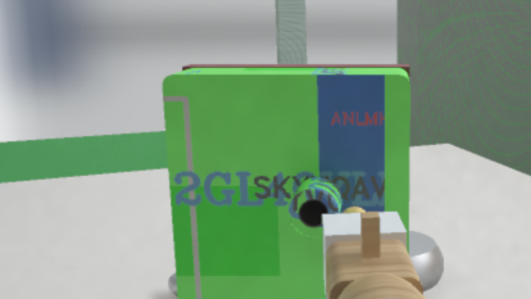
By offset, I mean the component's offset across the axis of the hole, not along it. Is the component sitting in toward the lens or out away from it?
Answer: in
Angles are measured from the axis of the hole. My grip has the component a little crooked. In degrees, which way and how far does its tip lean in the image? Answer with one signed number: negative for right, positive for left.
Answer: 7.1°
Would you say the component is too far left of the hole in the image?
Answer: No
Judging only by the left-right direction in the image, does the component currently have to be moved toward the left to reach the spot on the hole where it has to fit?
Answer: Yes
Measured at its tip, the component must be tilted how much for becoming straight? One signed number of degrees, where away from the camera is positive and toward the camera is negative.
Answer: -1.9°
